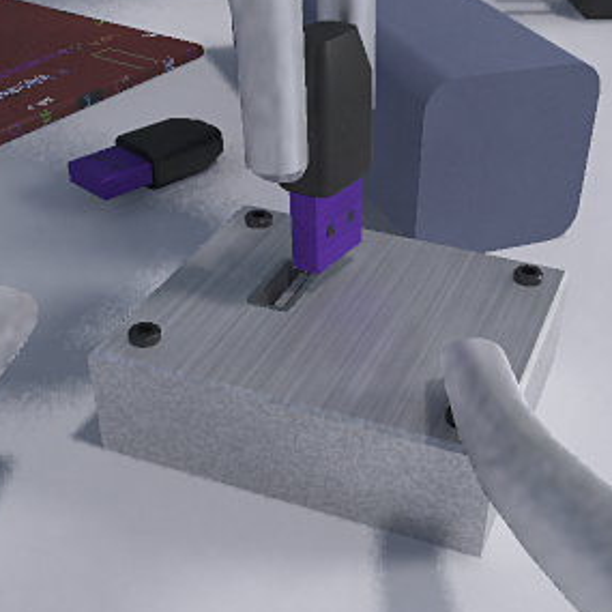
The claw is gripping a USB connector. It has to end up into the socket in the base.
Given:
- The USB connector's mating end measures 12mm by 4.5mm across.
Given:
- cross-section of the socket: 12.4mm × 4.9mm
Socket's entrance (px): [286, 283]
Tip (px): [328, 255]
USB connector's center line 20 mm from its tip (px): [324, 121]
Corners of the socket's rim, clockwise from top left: [288, 260], [318, 266], [284, 308], [252, 301]
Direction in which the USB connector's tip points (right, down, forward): [0.01, 0.81, 0.58]
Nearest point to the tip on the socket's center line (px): [285, 264]
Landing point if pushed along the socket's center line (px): [328, 273]
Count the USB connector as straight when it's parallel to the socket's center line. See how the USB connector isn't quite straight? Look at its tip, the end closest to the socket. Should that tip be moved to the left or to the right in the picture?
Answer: Left
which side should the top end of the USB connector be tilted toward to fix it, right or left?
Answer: right
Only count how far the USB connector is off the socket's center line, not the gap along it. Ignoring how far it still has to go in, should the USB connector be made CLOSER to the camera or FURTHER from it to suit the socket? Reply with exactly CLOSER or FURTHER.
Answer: CLOSER
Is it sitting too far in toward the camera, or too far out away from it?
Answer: Too far out away from it
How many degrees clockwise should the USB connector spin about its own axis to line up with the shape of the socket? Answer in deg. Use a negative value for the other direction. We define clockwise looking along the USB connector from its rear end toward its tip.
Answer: -11
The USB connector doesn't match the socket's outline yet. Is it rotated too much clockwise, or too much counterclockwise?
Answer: It's rotated too much clockwise.
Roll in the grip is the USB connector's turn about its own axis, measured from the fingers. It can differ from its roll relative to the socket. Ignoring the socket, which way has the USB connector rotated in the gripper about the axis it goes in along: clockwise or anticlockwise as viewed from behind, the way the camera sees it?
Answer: clockwise
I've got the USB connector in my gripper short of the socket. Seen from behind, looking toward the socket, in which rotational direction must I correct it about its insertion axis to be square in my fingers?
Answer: Counter-clockwise
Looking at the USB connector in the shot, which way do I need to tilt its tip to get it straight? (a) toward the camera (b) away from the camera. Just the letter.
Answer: b
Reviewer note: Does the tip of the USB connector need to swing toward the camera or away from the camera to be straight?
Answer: The tip needs to swing 2° away from the camera.
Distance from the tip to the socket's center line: 7 mm
